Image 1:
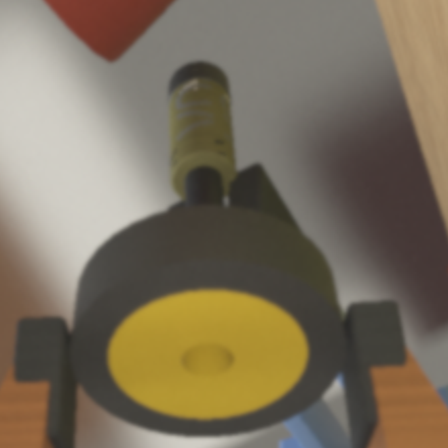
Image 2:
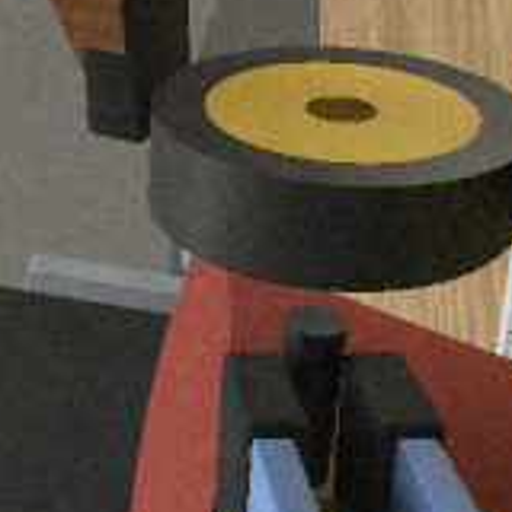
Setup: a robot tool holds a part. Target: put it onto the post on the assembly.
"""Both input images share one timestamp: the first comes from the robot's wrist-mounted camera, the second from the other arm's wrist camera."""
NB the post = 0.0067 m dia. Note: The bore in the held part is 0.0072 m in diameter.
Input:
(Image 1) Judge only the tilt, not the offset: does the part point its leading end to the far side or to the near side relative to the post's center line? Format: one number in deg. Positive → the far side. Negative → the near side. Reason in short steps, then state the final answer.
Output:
If it were straight, the part would be seen about 47° from end-on
It's seen about 46° from end-on
Its back end leans 47 - 46 = 1° to the near side, so its leading end points to the far side
So: 1
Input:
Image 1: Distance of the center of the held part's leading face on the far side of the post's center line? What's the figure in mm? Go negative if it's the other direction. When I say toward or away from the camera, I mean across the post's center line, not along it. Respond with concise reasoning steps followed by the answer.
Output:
Image 1: leading end at (205, 302), post at (207, 259)
Image 2: leading end at (329, 211), post at (316, 320)
Let g be the gap along the axis, d the offset away from image 1's camera, and s the offset to the right in image 1
s ≈ -0.7 mm
In image 1 it looks 6.2 mm out along the axis: 0.69 g + 0.73 d = 6.2
In image 2 it looks 11.3 mm out along the axis: 0.88 g - 0.46 d - 0.14 s = 11.3
Solving: g = 11.5 mm, d = -2.4 mm
So: -2.4
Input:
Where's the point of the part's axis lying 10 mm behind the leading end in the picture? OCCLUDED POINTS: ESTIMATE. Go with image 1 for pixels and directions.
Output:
(207, 354)
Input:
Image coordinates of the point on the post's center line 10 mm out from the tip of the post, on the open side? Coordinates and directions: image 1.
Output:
(210, 305)
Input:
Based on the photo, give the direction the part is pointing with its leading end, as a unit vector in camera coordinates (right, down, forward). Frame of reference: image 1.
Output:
[0.00, -0.75, 0.66]
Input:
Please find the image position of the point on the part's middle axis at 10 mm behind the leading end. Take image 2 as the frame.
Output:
(340, 119)
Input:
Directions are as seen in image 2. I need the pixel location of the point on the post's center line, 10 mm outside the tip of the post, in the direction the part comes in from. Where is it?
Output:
(326, 235)
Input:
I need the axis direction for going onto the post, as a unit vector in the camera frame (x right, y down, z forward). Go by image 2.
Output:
[-0.01, 0.83, 0.56]
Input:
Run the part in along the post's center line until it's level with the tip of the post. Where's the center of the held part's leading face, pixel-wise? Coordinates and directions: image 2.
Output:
(317, 309)
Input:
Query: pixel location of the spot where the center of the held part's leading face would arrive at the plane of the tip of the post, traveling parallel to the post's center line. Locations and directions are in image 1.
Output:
(202, 248)
